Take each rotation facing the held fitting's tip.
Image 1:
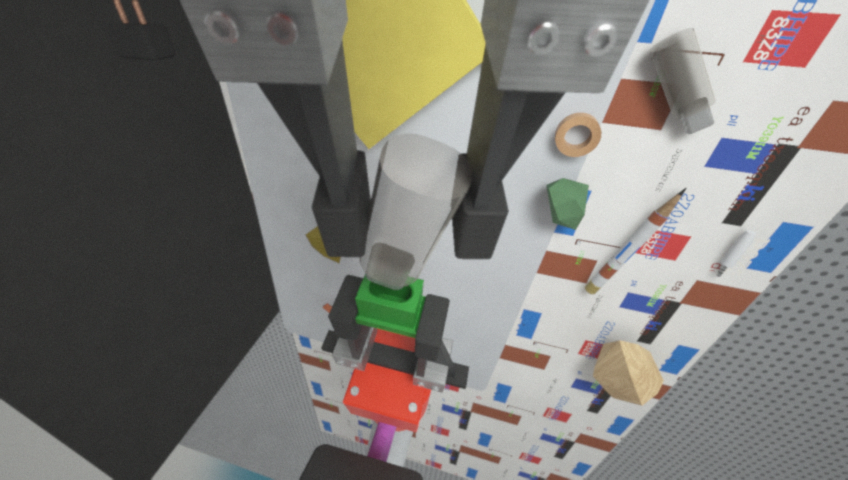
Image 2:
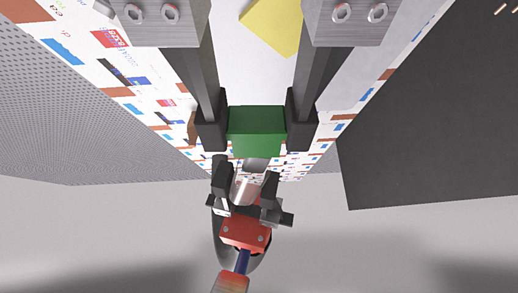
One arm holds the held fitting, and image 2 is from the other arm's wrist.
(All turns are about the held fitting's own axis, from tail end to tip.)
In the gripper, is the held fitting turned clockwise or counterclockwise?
Counterclockwise

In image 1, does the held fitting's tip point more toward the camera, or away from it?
Away

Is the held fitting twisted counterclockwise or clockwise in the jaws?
Counterclockwise
